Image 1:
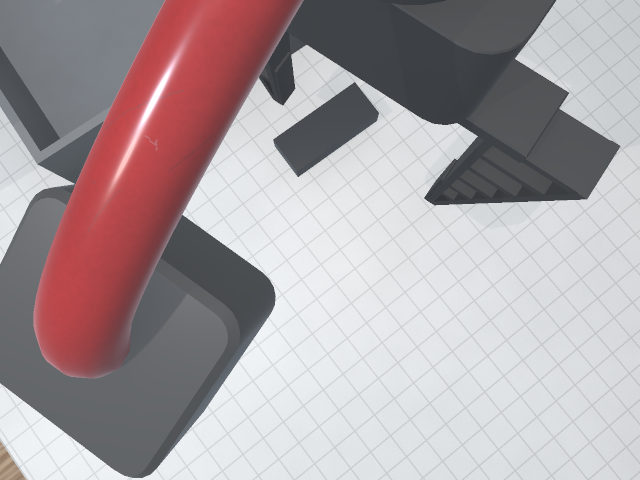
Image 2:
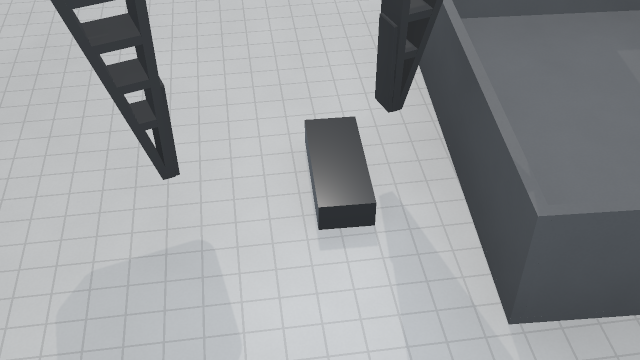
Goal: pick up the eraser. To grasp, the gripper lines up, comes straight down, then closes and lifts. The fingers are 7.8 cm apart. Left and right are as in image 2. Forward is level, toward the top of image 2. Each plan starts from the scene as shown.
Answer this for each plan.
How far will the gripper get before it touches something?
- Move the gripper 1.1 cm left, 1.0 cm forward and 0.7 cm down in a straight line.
All the way
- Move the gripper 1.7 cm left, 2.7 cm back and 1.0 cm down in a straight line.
All the way
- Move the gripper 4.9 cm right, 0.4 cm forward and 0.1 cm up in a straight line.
About 1.7 cm
